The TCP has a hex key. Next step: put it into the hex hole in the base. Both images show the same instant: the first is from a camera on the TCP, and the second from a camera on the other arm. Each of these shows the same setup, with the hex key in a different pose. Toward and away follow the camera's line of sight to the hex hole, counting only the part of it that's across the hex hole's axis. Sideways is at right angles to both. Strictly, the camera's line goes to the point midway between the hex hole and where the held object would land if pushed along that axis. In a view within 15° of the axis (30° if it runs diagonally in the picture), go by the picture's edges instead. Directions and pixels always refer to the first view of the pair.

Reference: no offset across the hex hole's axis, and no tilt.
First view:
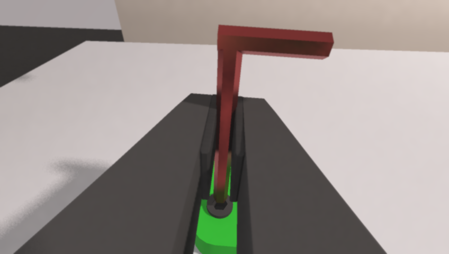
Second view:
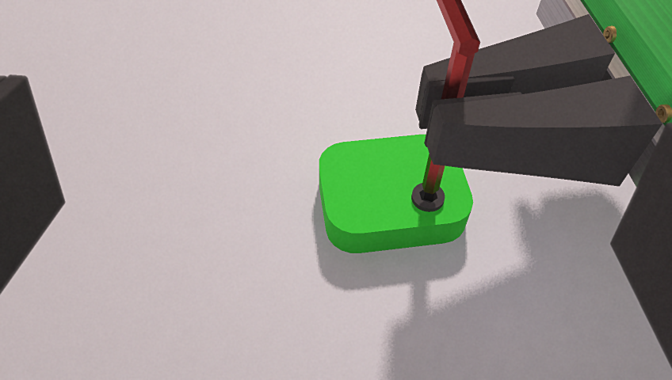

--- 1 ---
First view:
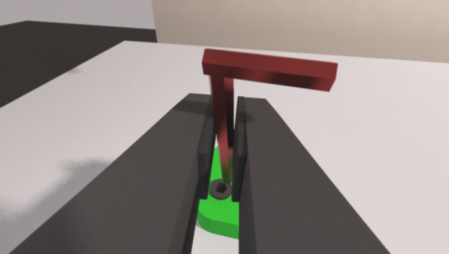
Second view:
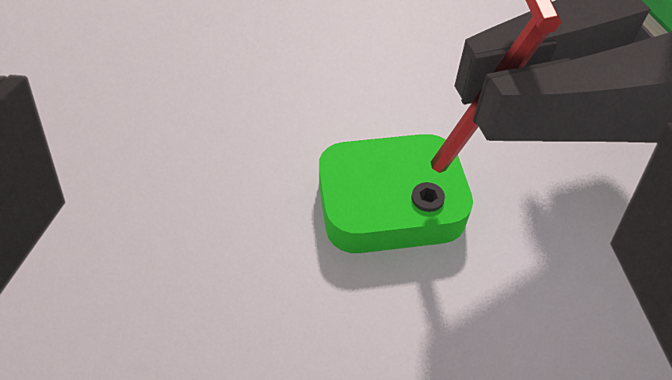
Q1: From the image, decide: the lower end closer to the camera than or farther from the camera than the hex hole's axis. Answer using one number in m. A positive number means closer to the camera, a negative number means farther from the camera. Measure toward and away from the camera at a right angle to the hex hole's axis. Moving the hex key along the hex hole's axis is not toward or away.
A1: 0.0028
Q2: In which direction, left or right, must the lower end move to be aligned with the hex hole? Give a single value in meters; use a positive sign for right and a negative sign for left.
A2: -0.0031
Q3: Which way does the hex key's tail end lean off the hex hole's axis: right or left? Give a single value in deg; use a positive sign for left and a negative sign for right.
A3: 4

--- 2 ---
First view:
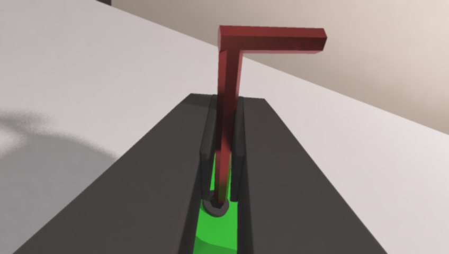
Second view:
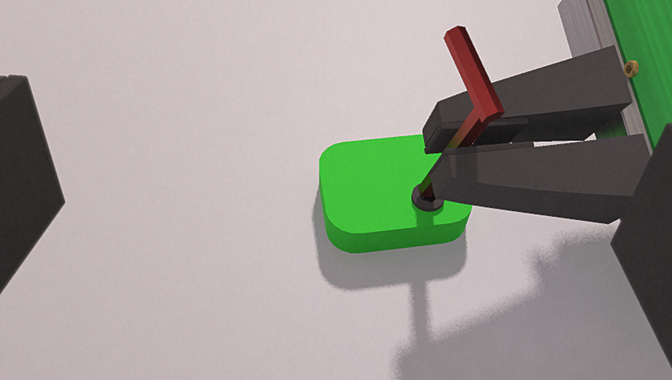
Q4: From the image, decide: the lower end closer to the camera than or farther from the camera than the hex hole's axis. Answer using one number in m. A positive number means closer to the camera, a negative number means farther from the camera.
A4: -0.0014
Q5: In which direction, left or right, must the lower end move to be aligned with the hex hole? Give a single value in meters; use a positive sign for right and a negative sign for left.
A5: -0.0006
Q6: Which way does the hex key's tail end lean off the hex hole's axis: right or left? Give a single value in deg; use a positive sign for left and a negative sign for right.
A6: 16

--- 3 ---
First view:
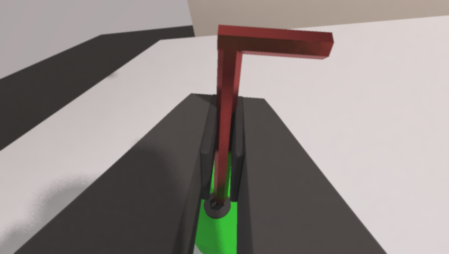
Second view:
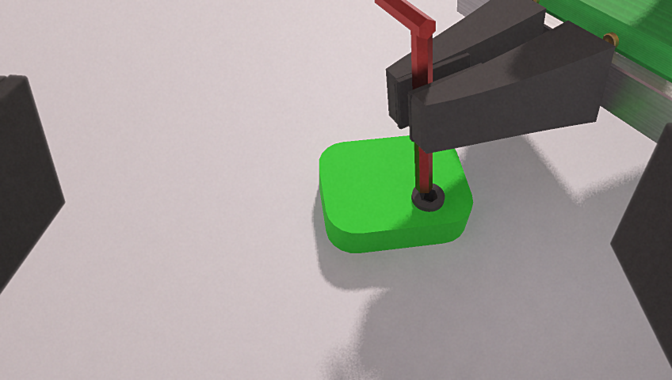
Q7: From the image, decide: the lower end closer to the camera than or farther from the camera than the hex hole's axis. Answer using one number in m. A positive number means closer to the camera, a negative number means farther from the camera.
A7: -0.0004
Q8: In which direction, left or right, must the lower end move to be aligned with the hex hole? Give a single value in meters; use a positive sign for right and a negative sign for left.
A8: -0.0020
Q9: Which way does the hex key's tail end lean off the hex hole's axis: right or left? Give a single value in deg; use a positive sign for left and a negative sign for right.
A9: -11
